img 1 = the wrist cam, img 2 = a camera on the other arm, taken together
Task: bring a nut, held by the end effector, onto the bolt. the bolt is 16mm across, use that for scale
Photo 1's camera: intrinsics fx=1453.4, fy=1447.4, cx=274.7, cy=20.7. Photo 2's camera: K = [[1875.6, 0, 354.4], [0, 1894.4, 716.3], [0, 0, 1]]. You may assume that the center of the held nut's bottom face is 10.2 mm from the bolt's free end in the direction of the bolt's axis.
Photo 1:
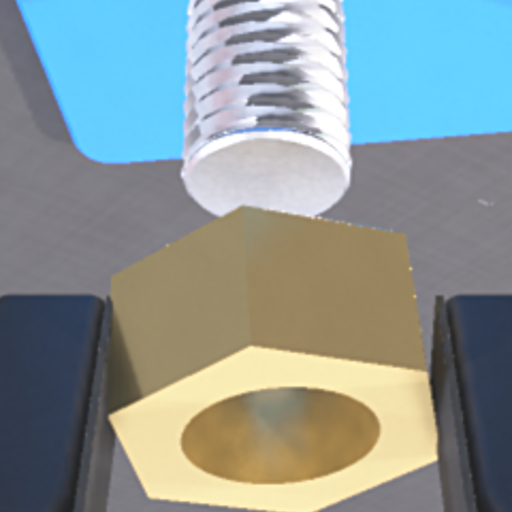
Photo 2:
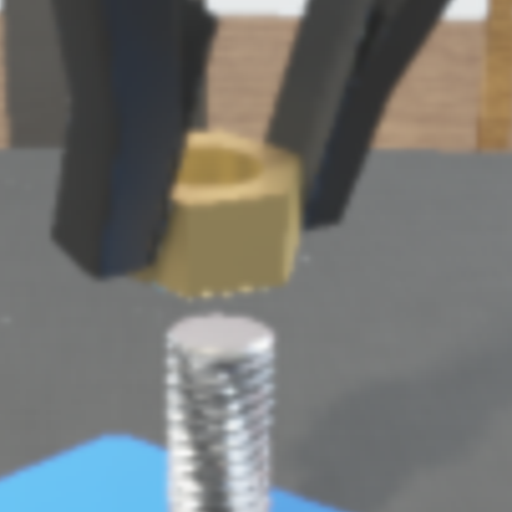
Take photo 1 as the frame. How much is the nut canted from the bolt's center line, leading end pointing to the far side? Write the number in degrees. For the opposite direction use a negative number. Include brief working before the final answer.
If it were straight, the nut would be seen about 61° from end-on
It's seen about 57° from end-on
Its tail end leans 61 - 57 = 4° to the near side, so its leading end points to the far side
Final answer: +4

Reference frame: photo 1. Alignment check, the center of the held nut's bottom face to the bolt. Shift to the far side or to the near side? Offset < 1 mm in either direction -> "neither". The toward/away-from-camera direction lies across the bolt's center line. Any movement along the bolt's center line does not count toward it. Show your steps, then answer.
Photo 1: leading end at (270, 298), bolt at (267, 183)
Photo 2: leading end at (204, 258), bolt at (220, 332)
Let g be the gap along the axis, d the offset away from photo 1's camera, and s the offset to the right in photo 1
s ≈ 0.2 mm
In photo 1 it looks 10.3 mm out along the axis: 0.83 g + 0.55 d = 10.3
In photo 2 it looks -2.4 mm across the axis (right is positive): -0.68 d - 0.73 s = -2.4
Solving: g = 10.2 mm, d = 3.3 mm
Final answer: near side

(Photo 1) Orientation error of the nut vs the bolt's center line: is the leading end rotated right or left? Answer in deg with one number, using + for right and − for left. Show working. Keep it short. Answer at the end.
Leading end at (270, 298)
10 mm back along its center line: (277, 399)
If it were straight, that would be at (271, 403)
The difference has a component of 6.4 px right
At about 11.79 px/mm, that's 6.4 / 11.79 = 0.5 mm
Its tail end leans asin(0.5 / 10) = 3° that way, so its leading end points left
Final answer: -3
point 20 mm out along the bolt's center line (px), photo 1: (269, 383)
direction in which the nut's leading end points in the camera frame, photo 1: [-0.07, -0.72, 0.69]
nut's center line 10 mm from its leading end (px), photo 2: (205, 191)
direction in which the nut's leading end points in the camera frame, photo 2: [-0.06, 0.81, 0.58]
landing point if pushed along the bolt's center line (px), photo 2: (204, 326)
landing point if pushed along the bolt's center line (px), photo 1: (269, 202)
